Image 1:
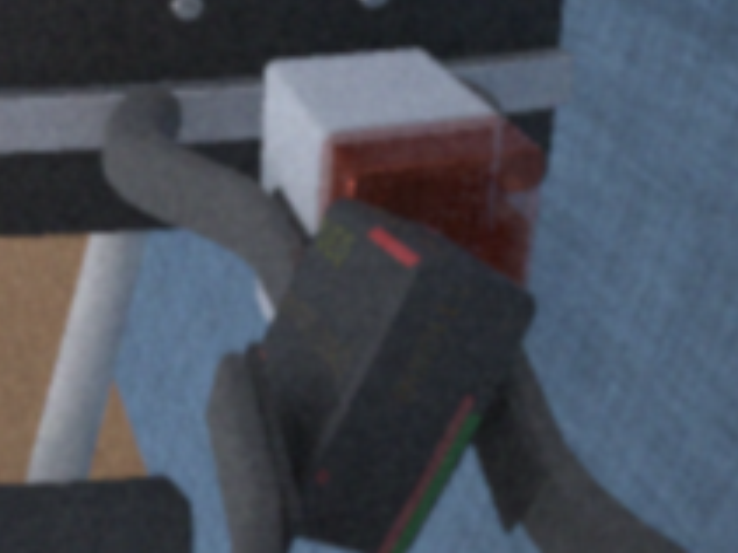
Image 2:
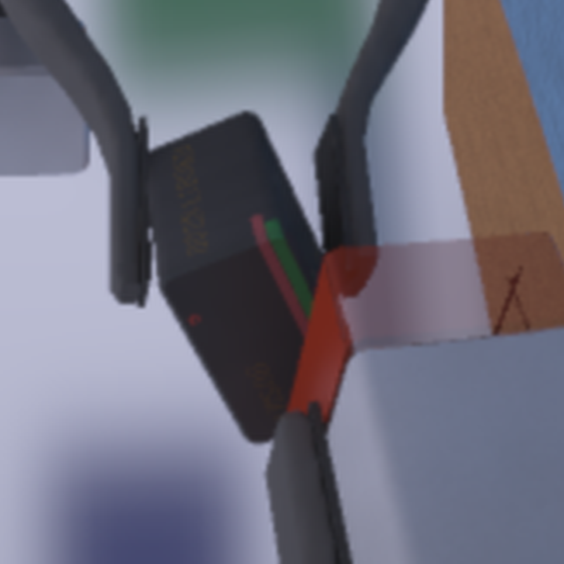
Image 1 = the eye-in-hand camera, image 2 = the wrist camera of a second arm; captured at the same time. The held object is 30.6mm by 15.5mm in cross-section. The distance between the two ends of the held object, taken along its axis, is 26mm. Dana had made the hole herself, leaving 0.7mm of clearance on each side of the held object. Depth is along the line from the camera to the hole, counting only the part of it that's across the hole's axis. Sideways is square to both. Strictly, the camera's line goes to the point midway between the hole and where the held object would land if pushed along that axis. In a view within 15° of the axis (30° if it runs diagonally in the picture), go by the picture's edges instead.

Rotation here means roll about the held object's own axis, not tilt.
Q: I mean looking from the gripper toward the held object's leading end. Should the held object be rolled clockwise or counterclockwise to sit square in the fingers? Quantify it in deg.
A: 26 deg counterclockwise

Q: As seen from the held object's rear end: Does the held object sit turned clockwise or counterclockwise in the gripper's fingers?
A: clockwise

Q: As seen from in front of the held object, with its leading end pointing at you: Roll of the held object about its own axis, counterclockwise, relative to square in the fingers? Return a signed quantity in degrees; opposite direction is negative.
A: 26
